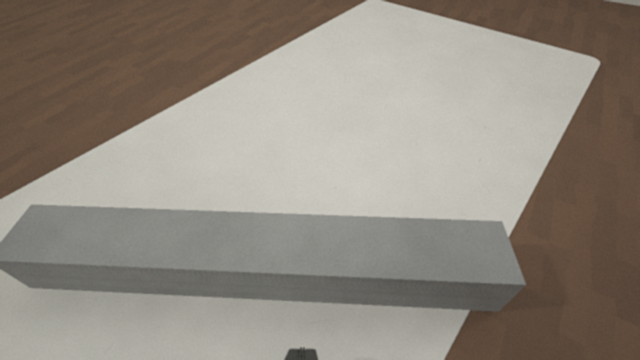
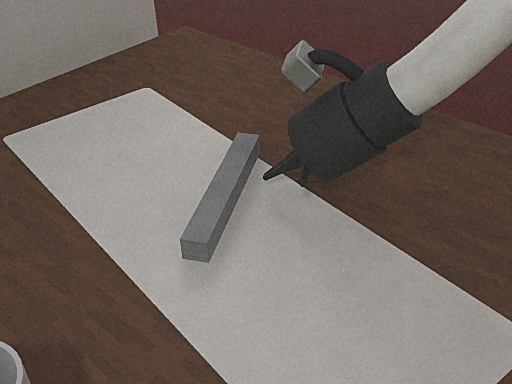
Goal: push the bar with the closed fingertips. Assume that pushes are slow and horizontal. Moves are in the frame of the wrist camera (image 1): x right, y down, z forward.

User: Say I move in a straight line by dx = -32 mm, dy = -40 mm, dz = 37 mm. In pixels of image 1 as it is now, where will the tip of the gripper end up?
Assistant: (232, 215)

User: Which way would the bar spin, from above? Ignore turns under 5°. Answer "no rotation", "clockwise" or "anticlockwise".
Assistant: no rotation
